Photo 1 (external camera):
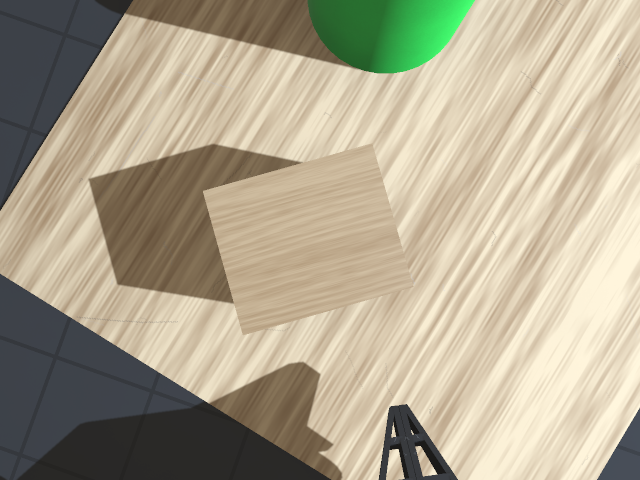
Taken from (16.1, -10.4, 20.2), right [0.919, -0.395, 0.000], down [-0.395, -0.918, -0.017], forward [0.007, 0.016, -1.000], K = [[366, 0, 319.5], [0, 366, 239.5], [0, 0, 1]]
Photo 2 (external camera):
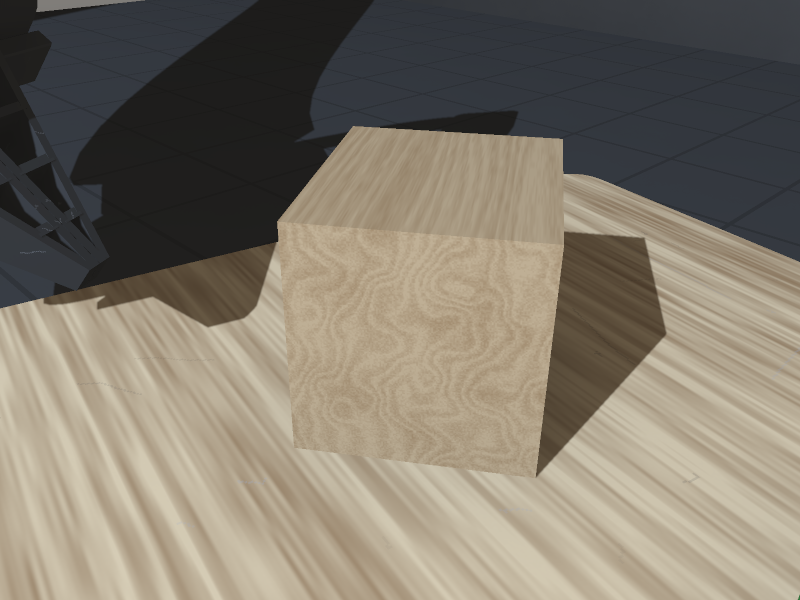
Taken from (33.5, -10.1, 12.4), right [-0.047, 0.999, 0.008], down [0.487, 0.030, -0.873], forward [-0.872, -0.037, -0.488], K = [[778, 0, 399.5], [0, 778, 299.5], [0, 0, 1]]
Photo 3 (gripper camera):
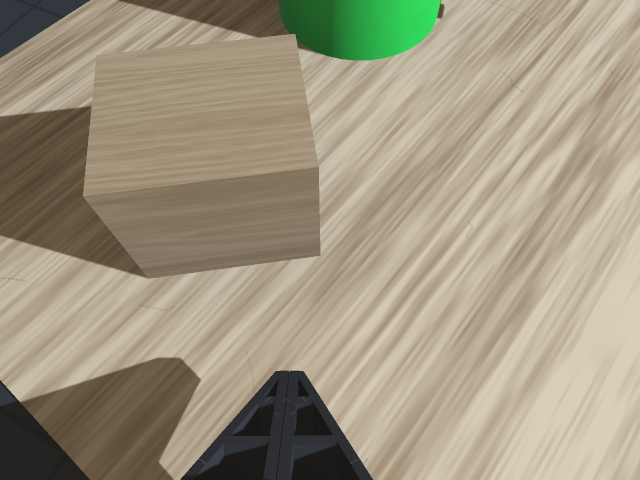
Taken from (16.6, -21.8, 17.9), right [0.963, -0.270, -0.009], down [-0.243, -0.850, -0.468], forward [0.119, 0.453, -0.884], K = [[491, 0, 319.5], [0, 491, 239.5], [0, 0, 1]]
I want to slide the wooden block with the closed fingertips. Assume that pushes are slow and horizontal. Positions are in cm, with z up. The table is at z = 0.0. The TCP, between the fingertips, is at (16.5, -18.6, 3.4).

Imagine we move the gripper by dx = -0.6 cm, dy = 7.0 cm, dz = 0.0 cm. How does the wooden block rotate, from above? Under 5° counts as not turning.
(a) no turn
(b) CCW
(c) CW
a

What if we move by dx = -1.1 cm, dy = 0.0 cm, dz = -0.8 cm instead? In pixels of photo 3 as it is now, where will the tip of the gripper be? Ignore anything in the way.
(256, 398)
